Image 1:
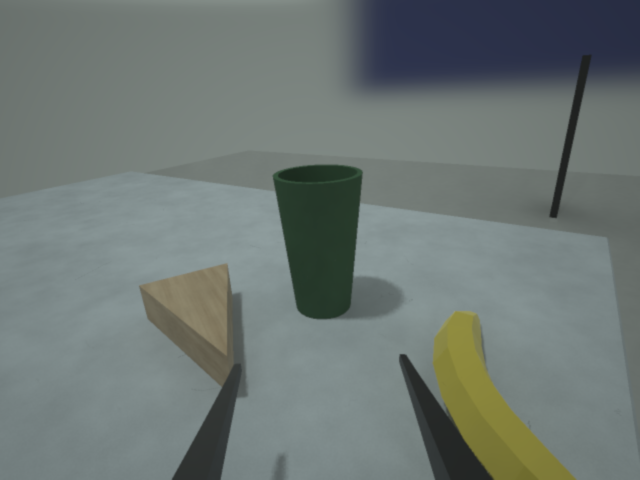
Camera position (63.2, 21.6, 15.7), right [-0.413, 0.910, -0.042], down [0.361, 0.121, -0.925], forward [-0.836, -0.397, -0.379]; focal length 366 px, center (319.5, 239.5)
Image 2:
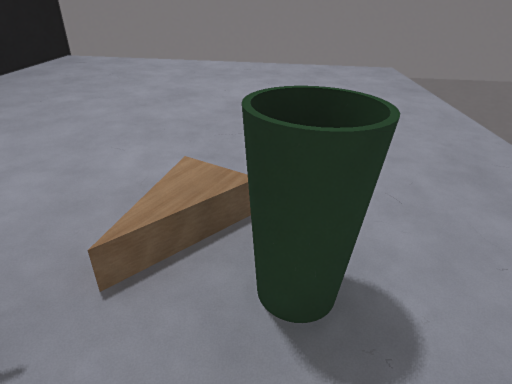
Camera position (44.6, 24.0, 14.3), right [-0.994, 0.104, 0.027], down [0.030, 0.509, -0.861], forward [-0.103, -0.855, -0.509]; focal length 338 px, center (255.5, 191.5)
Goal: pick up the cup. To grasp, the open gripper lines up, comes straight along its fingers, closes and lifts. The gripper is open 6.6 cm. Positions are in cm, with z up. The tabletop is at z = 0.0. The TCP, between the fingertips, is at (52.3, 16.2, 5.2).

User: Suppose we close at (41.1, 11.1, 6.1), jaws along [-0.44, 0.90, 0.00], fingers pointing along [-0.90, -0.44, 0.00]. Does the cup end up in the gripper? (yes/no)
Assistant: yes
